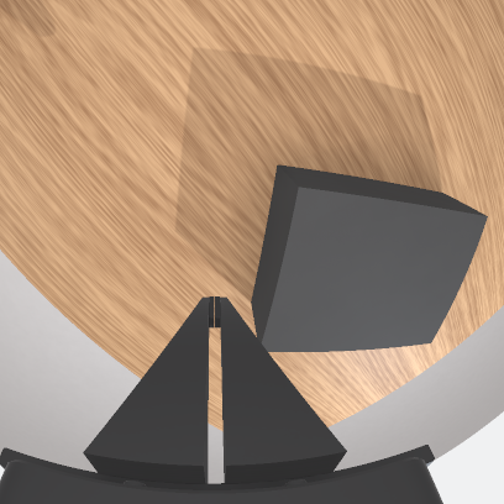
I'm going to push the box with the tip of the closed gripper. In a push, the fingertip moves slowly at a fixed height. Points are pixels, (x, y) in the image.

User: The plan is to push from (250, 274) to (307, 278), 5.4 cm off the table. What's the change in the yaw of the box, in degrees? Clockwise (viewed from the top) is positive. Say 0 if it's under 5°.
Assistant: 0

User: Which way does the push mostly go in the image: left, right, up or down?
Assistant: right
